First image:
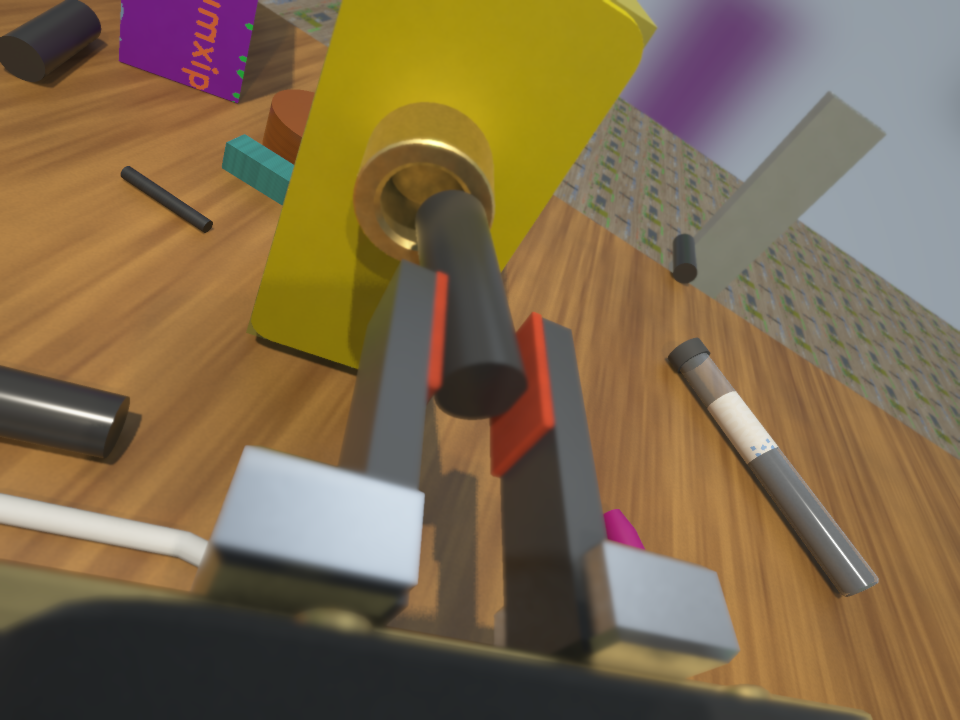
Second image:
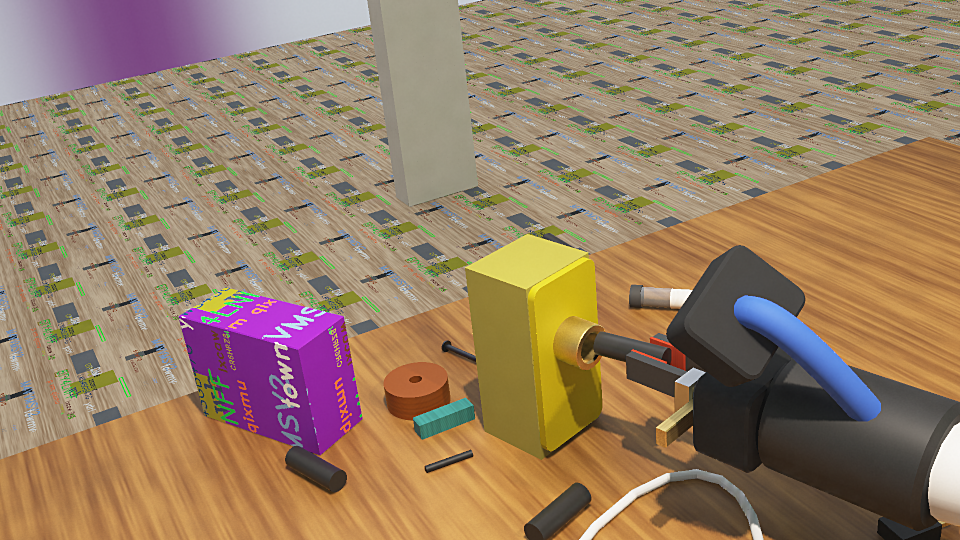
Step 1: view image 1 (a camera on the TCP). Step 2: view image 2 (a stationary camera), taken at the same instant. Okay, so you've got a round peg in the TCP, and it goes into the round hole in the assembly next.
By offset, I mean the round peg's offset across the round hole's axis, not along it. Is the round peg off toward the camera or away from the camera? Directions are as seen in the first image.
away from the camera

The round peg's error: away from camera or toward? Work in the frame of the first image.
Away from the camera.

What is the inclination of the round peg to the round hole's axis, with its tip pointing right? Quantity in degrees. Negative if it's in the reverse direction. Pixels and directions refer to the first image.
-9

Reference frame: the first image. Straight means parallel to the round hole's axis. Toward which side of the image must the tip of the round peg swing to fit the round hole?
Right

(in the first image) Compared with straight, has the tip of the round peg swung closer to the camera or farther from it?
closer
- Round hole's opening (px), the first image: [424, 210]
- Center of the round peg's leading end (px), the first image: [450, 221]
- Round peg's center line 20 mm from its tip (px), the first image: [464, 296]
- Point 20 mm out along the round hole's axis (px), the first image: [415, 277]
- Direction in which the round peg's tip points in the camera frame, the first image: [-0.14, -0.76, 0.64]
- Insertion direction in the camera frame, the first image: [0.00, -0.72, 0.70]
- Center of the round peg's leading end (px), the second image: [599, 343]
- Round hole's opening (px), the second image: [592, 347]
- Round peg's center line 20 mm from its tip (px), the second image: [632, 351]
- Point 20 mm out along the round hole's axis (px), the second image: [622, 359]
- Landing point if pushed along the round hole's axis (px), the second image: [597, 342]
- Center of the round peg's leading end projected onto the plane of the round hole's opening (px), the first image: [451, 217]
